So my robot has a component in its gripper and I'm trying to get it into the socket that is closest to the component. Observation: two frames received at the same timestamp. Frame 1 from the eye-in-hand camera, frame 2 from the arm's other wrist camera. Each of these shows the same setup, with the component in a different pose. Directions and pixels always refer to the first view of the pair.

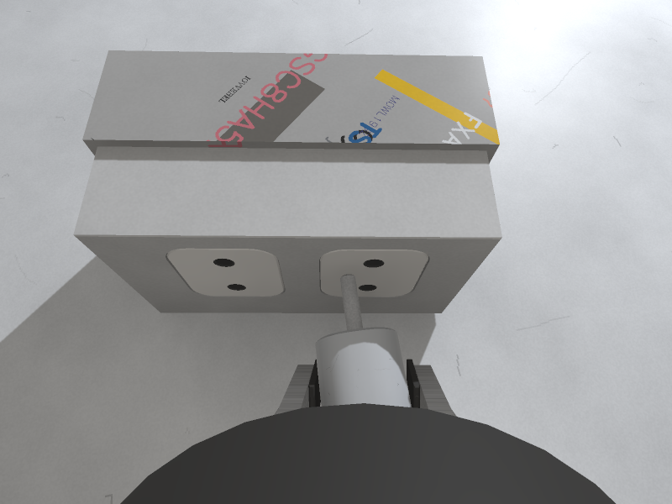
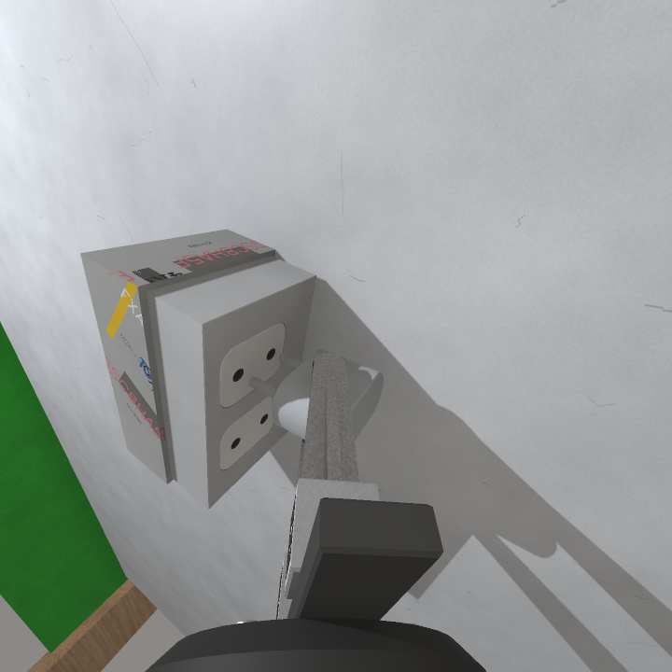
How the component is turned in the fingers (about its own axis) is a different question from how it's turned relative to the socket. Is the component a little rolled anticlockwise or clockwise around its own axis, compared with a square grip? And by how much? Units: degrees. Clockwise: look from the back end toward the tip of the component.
Anticlockwise, 1°

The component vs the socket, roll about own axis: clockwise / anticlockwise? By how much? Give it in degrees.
Anticlockwise, 6°

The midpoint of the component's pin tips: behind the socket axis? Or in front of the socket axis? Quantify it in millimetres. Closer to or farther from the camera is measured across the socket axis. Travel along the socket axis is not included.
Behind, 6.2 mm

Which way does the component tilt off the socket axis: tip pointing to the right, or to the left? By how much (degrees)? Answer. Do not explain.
Left, 7°

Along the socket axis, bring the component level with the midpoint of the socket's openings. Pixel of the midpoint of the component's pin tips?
[349, 284]

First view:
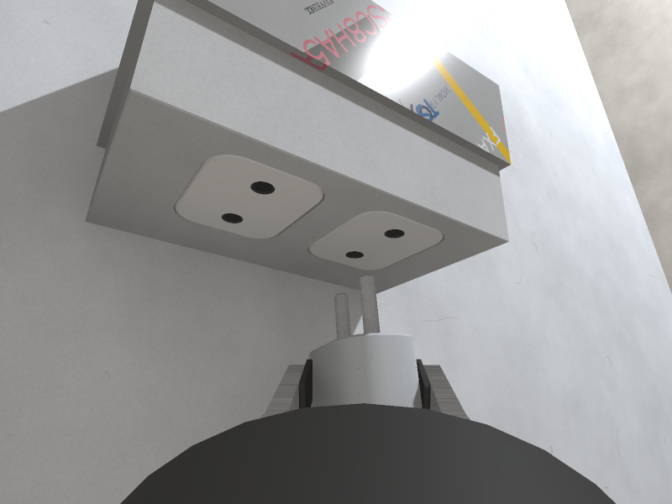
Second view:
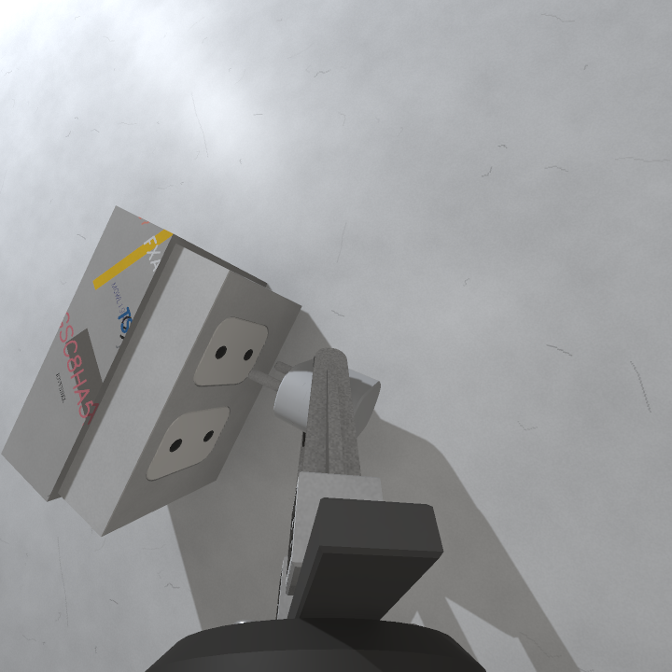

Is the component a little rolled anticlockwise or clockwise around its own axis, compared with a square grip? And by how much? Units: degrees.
Clockwise, 25°

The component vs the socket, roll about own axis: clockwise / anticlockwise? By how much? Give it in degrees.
Anticlockwise, 12°

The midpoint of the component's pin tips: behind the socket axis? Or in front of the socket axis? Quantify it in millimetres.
Behind, 5.9 mm

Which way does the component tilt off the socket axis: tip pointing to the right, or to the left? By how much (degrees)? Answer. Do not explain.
Left, 5°

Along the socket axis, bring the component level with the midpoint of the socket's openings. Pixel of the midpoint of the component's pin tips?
[353, 252]

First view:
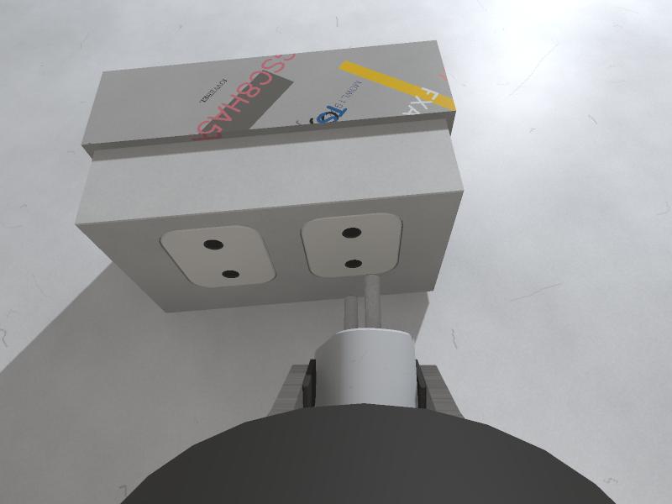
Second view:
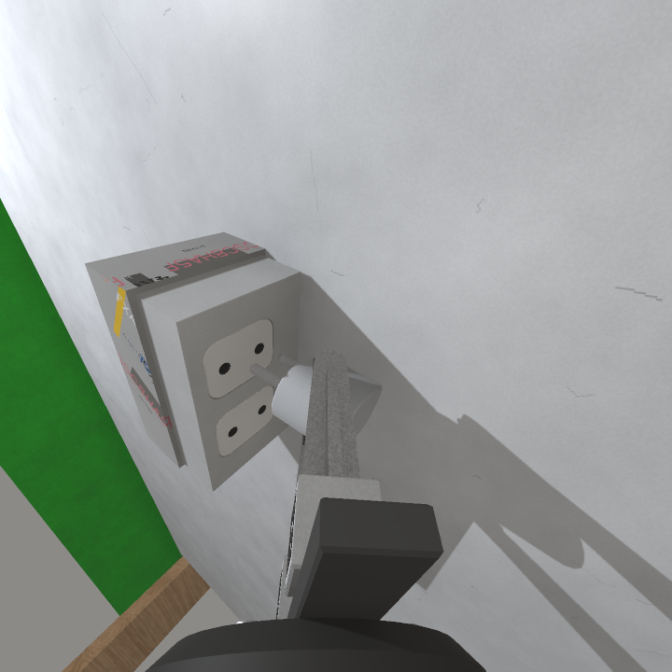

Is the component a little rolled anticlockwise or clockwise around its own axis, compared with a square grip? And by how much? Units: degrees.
Clockwise, 20°

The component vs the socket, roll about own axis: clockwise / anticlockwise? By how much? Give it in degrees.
Clockwise, 20°

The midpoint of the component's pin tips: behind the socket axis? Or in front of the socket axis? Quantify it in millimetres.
Behind, 4.2 mm

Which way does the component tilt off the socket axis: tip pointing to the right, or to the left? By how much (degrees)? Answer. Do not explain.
Right, 5°

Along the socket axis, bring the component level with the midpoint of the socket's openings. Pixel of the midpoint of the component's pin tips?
[357, 255]
